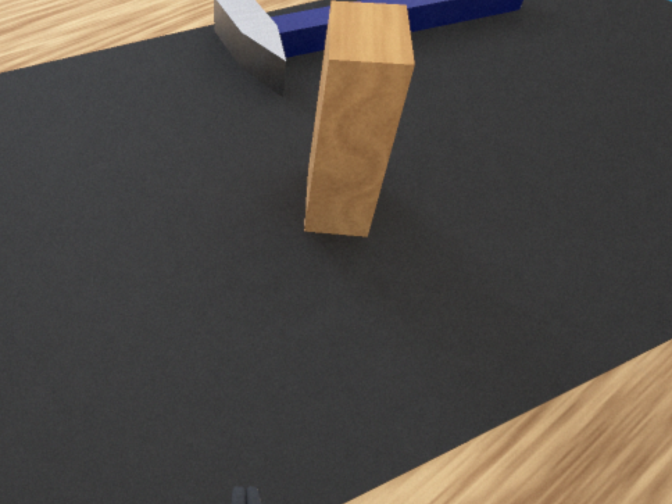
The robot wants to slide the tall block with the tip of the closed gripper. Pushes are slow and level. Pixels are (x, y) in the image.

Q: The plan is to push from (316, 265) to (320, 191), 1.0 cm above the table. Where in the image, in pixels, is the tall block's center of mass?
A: (350, 128)

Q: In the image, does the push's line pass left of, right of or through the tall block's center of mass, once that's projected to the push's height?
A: Left of it

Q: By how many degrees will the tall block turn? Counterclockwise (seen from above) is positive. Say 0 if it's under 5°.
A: -16
